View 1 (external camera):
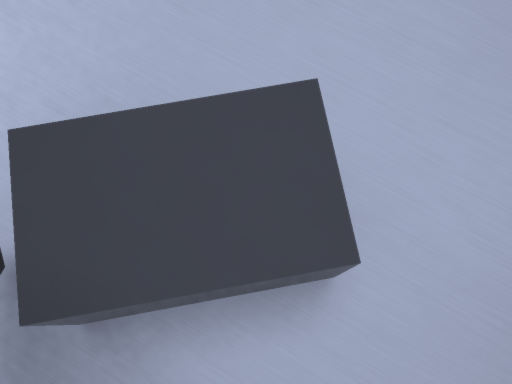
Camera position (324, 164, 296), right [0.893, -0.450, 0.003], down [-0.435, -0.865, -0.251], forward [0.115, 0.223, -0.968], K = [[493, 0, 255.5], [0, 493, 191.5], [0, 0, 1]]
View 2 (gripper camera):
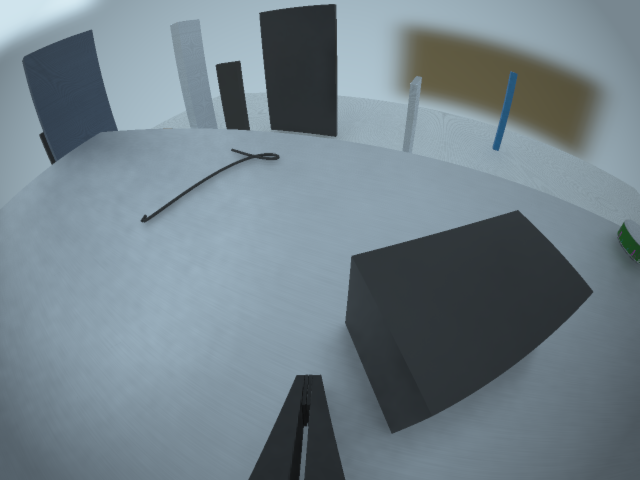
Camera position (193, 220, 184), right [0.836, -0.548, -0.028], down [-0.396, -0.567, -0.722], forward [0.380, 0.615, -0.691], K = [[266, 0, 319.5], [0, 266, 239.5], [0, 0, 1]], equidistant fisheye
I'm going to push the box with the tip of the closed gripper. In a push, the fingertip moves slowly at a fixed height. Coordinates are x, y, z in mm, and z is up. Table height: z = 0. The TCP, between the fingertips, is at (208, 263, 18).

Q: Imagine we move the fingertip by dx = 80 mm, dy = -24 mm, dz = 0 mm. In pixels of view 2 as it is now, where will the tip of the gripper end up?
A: (427, 343)

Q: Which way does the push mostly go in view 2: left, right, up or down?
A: right

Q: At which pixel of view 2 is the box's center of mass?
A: (473, 313)

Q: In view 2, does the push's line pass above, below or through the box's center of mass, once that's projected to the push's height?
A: Through it

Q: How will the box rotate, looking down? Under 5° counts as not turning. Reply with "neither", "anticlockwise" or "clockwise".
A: neither

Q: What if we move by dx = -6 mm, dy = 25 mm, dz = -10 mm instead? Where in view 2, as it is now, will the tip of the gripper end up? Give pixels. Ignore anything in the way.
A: (283, 364)

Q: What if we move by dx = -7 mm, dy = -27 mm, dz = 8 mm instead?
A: (324, 424)

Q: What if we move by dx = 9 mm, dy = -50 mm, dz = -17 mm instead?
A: (366, 441)
